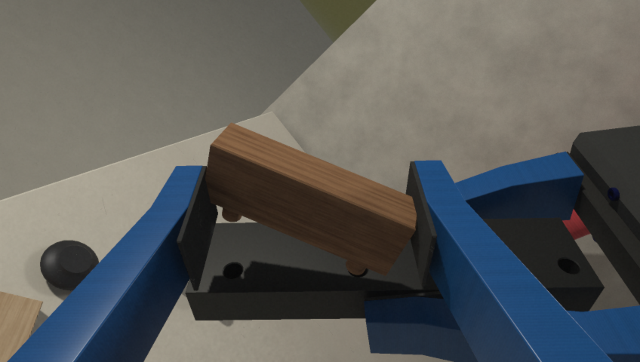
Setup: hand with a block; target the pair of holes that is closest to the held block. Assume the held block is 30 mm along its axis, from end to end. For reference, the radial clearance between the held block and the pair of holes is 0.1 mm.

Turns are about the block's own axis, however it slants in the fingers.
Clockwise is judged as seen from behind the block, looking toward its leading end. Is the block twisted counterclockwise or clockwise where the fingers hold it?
clockwise
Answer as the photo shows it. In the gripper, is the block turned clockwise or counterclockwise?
clockwise
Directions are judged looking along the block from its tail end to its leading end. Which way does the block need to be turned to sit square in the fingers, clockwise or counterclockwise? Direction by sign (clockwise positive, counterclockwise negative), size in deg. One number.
-16
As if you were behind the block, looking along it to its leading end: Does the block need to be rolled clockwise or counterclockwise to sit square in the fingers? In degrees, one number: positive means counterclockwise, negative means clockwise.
16
